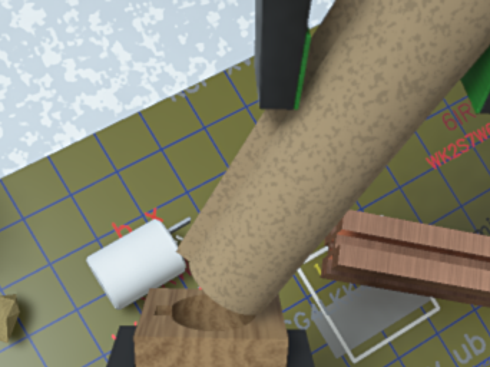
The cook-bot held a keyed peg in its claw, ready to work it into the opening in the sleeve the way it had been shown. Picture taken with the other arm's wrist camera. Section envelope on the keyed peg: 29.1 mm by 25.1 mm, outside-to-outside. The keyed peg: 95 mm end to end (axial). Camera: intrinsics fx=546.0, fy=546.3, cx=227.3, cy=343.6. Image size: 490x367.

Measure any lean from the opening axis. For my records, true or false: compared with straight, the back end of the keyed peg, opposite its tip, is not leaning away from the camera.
True

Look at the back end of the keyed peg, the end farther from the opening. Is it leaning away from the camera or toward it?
Toward it

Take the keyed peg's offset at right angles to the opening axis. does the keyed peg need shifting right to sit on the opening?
no

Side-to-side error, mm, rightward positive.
4.6 mm

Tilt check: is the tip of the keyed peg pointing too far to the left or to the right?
left

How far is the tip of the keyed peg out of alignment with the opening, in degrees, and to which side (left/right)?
29.3 degrees, left

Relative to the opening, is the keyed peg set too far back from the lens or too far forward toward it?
Too far forward toward the lens, 3.7 mm.

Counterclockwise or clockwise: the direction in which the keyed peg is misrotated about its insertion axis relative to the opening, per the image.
clockwise
